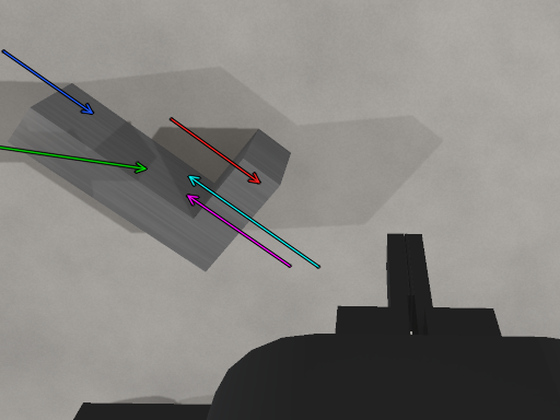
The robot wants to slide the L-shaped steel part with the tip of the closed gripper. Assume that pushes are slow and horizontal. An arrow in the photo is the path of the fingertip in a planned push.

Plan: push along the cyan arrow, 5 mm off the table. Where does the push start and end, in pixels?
From (318, 266) to (189, 176)

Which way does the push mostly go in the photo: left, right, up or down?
left

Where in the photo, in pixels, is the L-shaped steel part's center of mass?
(167, 178)

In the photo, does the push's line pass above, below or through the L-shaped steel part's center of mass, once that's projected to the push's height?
Through it

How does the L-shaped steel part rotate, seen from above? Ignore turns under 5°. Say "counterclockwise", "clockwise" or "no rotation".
no rotation
